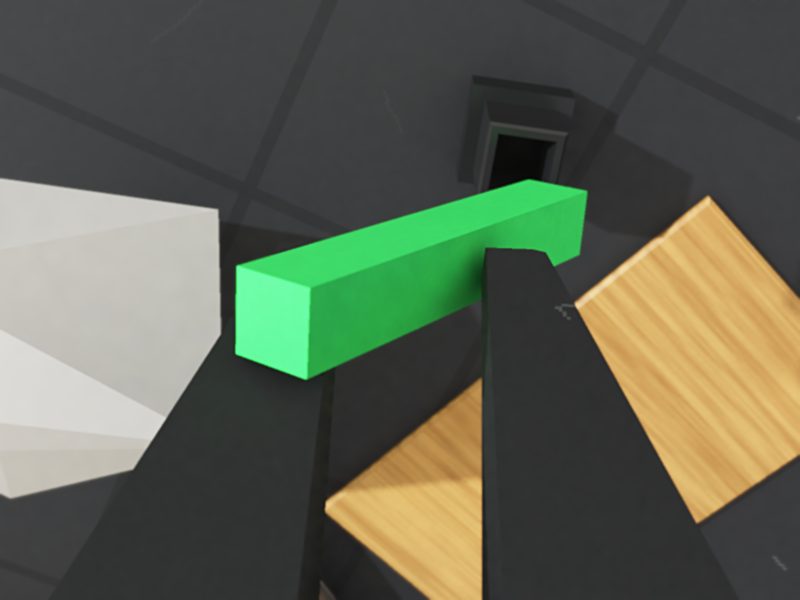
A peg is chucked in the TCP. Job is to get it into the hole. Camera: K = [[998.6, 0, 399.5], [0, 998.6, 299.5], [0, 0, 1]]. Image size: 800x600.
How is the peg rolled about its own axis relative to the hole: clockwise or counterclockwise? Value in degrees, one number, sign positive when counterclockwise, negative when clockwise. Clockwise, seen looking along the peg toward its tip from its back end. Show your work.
Across its tip, its midline runs from (550,247) to (557,185)
Matched to the hole, that would run from (547,246) to (560,186)
So it's rolled about 6° counterclockwise
Answer: 6
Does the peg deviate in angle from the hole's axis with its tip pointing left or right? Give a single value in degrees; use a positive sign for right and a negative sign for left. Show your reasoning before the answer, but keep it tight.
Tip at (553,216)
30 mm back along its center line: (403,272)
If it were straight, that would be at (593,339)
The difference has a component of 163.5 px left
At about 11.27 px/mm, that's 163.5 / 11.27 = 14.5 mm
Its back end leans asin(14.5 / 30) = 29° that way, so its tip points right
Answer: 29
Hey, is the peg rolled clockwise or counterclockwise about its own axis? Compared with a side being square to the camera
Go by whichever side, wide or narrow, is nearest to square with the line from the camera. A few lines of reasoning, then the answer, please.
Across its tip, its midline runs from (550,247) to (557,185)
Square to the camera, that would run from (564,247) to (542,186)
So it's rolled about 30° clockwise
Answer: Clockwise
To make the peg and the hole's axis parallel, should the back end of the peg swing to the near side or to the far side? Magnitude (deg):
20° to the far side
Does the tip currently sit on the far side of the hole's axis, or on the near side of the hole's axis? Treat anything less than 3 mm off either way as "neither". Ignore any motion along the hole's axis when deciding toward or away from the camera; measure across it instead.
neither
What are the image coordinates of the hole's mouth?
(522,166)
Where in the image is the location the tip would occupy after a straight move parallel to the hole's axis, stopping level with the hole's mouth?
(535,161)
